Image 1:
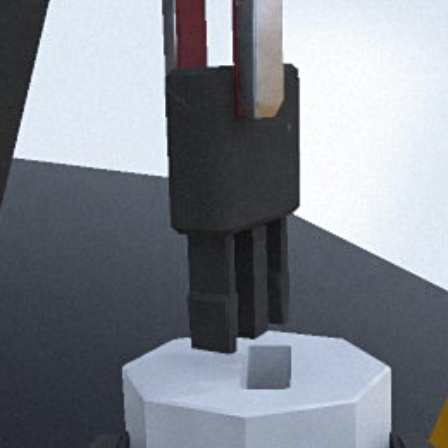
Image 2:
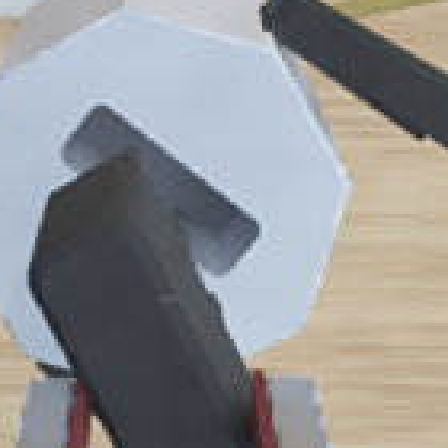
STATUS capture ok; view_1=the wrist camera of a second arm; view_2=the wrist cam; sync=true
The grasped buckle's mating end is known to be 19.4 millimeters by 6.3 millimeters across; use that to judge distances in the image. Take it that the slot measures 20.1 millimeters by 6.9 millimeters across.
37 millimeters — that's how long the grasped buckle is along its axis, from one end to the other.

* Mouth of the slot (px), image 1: (266, 365)
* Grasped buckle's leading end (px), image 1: (242, 334)
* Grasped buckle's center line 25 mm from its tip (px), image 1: (237, 157)
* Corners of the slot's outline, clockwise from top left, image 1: (246, 345), (291, 345), (290, 389), (238, 388)
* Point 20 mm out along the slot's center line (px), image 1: (263, 228)
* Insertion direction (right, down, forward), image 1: [0.06, 0.98, 0.21]
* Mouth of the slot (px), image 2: (160, 192)
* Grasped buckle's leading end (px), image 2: (150, 242)
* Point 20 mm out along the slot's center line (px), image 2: (158, 250)
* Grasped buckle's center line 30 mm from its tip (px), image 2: (147, 348)
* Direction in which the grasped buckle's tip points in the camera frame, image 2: [0.02, -0.25, 0.97]
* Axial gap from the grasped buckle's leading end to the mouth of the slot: 5.0 mm
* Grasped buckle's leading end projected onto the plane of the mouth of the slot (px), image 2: (151, 227)
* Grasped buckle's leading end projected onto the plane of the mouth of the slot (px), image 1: (243, 368)

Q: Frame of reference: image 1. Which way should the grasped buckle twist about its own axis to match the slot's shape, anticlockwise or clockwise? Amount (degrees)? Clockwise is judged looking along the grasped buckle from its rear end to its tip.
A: Anticlockwise, 25°

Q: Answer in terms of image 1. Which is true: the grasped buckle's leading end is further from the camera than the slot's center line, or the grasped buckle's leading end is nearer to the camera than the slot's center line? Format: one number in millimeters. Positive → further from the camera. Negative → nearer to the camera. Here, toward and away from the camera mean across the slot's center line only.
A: -1.3

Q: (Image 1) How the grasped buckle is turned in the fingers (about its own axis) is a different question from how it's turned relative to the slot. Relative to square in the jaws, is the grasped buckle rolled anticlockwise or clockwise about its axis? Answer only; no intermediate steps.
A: Anticlockwise

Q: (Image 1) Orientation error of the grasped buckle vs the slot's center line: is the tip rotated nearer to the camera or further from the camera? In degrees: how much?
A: 0°

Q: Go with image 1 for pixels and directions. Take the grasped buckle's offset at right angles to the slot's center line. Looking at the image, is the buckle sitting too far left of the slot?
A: Yes

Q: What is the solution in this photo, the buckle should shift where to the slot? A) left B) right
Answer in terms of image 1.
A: B

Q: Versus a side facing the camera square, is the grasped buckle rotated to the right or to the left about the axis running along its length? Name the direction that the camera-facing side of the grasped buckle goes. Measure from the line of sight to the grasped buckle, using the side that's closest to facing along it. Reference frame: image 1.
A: Left
